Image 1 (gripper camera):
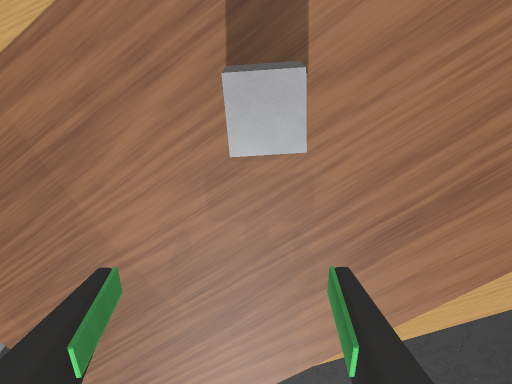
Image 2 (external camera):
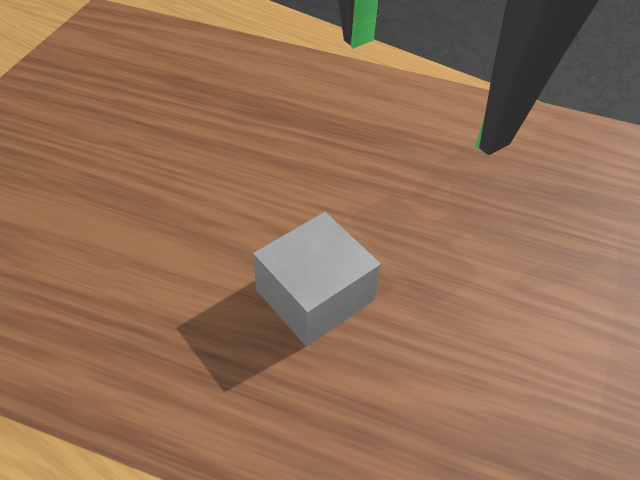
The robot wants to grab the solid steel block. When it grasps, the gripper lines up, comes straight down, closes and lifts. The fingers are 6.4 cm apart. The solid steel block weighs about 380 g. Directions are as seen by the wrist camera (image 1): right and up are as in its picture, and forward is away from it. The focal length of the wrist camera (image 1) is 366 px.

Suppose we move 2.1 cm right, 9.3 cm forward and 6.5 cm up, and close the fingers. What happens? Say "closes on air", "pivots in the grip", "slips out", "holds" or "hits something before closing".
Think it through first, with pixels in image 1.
Open fingertips: [218, 124] and [332, 124]
Their height above the table: 0.7 cm
Way in: clear.
The fingers overlap it by 2.2 cm from their tips.
Width at the pads: 4.0 cm
Once gripped, the pads press on it about 5° from head-on.
Weight: about 380 g
Center of mass: [265, 108], 1.1 cm horizontally from the middle of where it's gripped
The pads can hold that.
Answer: holds
